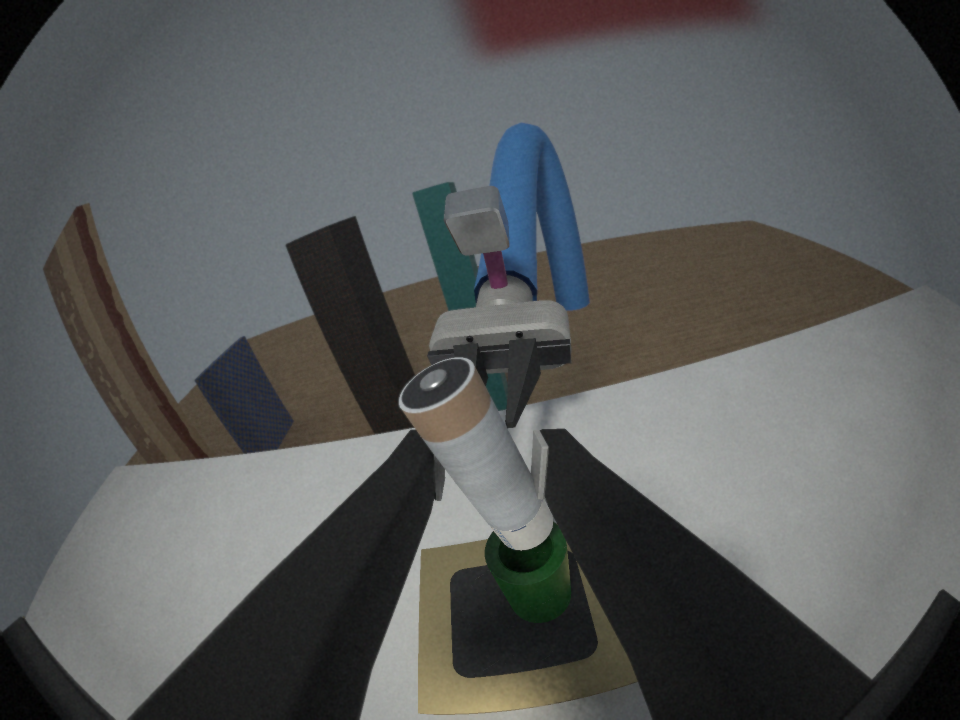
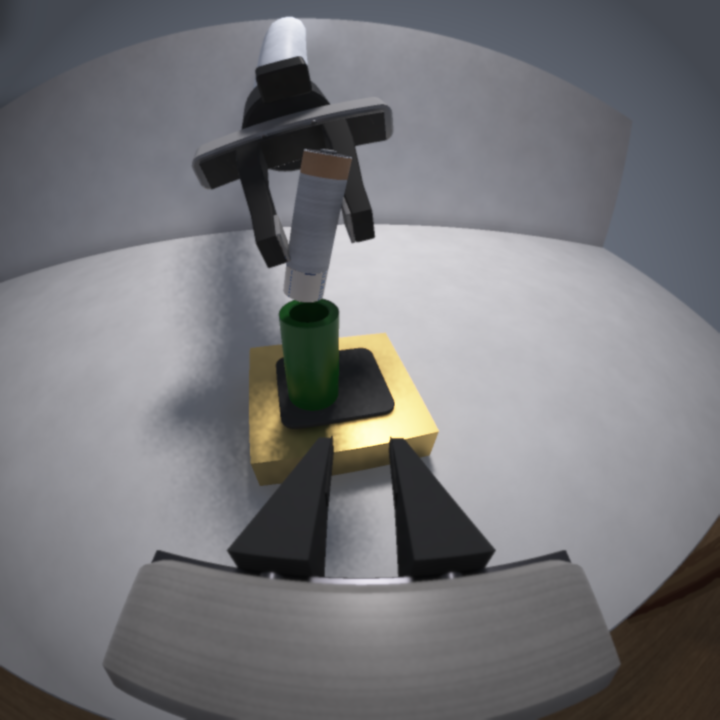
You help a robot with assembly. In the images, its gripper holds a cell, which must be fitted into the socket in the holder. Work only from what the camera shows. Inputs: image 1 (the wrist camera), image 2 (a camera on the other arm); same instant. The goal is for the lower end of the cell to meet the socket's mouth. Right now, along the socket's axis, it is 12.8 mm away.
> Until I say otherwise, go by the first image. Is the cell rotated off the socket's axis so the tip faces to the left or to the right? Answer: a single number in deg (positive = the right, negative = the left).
+10
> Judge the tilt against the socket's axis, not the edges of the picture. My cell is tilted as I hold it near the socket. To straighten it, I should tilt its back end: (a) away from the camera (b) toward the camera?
b
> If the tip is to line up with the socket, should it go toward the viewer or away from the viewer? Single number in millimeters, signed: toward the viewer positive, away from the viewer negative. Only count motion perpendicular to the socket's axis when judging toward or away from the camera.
+2.1
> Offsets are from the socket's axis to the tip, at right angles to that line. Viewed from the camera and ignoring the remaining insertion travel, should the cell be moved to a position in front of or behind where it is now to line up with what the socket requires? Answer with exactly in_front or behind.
in_front
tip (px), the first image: (526, 525)
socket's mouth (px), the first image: (524, 547)
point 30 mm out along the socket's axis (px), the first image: (511, 507)
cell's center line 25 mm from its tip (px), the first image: (501, 489)
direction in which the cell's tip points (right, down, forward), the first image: [0.41, 0.79, 0.45]
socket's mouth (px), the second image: (308, 311)
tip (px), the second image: (303, 292)
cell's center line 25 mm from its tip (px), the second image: (310, 246)
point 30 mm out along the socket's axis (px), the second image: (307, 259)
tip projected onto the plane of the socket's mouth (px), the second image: (304, 313)
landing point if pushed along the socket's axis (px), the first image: (530, 541)
